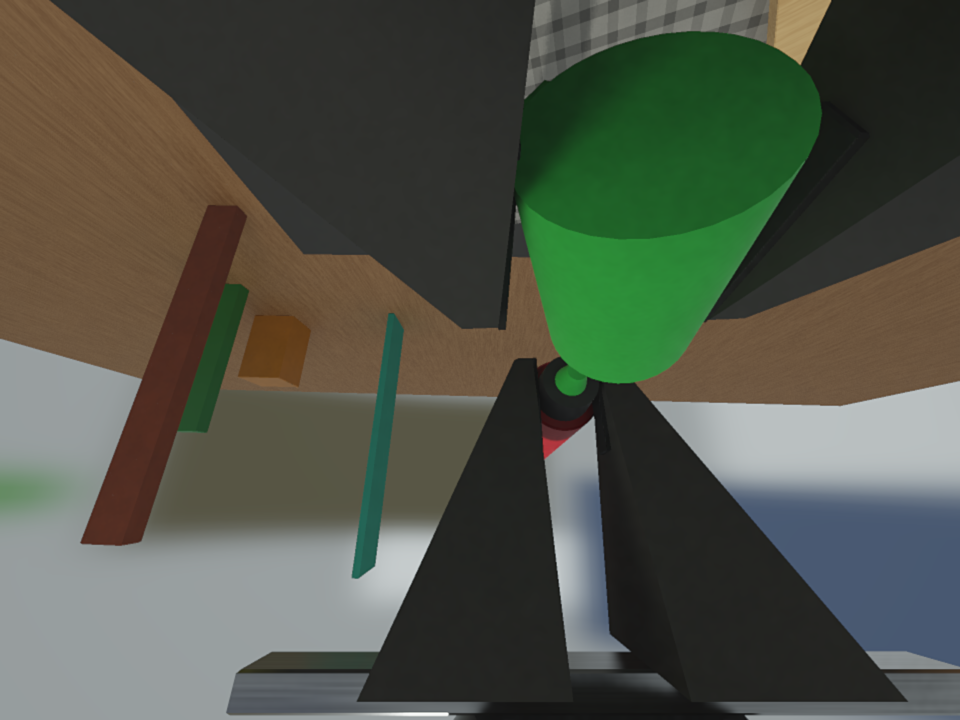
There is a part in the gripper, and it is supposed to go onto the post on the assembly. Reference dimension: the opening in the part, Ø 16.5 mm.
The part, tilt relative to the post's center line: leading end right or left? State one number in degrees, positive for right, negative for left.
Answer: 16
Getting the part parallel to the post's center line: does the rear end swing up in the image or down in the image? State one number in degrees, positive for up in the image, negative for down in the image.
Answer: 2
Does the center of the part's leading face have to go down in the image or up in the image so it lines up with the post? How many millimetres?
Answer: Up, 2.3 mm
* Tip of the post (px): (577, 370)
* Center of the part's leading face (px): (616, 319)
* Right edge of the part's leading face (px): (691, 310)
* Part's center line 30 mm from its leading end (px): (642, 133)
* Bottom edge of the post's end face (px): (578, 380)
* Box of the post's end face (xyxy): [567, 361, 587, 380]
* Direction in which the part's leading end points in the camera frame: [0.28, 0.36, 0.89]
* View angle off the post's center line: 26°
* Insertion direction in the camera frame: [0.00, 0.41, 0.91]
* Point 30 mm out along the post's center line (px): (628, 293)
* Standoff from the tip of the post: 26.5 mm
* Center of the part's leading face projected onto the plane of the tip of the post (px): (574, 380)
